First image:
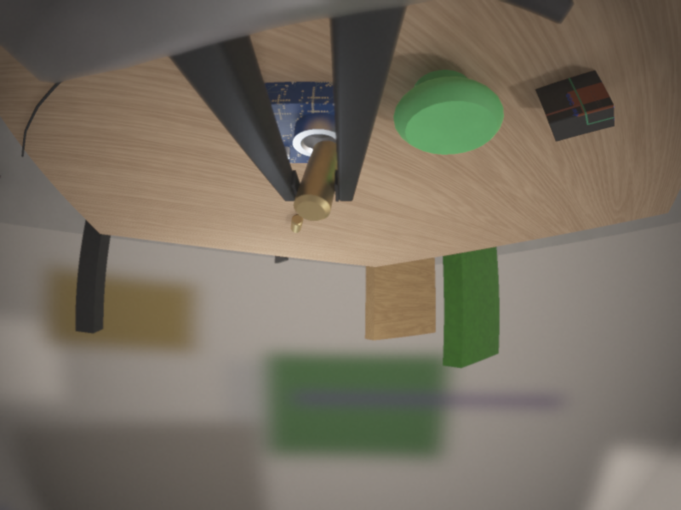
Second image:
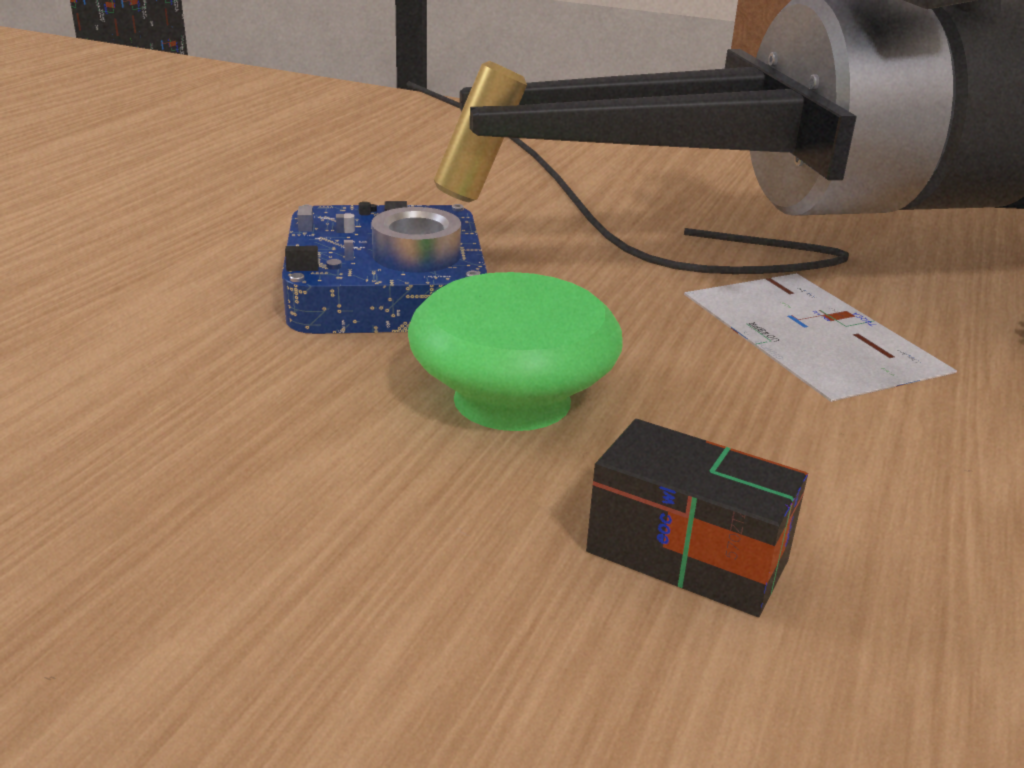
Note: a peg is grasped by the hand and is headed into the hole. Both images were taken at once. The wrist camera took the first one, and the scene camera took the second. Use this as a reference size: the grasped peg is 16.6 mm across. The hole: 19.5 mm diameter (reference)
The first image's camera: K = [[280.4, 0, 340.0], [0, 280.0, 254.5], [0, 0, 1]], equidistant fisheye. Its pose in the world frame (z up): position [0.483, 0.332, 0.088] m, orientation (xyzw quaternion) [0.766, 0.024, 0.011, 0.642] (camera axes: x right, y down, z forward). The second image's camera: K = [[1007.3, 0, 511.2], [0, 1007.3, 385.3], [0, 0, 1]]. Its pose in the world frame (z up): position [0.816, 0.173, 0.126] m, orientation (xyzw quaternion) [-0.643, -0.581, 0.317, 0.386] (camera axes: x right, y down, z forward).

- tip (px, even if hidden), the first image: (328, 151)
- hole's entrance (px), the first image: (319, 144)
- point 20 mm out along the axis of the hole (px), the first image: (317, 173)
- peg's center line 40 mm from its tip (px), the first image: (313, 202)
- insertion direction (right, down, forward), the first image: [0.01, -0.98, 0.18]
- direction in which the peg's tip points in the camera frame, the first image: [0.13, -0.82, 0.55]
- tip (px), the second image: (453, 194)
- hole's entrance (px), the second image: (416, 222)
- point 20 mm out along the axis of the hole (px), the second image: (416, 167)
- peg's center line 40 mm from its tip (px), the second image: (500, 84)
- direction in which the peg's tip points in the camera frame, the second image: [-0.41, 0.87, 0.29]
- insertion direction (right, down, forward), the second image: [-0.04, 0.86, 0.50]
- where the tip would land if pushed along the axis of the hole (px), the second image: (453, 228)
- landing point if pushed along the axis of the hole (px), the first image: (328, 132)

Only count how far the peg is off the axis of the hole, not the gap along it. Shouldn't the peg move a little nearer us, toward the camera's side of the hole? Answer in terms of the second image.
No

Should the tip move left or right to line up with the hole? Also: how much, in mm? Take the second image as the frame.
left, 12.9 mm

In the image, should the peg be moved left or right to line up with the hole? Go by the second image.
Left

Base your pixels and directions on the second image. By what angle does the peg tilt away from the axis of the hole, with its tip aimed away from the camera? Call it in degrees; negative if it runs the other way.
-10

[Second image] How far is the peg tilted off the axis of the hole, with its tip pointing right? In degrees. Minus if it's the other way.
-22

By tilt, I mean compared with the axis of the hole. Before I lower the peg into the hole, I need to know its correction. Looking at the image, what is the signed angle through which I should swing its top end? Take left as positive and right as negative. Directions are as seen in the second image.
22°

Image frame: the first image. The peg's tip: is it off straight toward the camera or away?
Away, by 23°.

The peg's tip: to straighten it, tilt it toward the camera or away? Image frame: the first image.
Toward, by 23°.
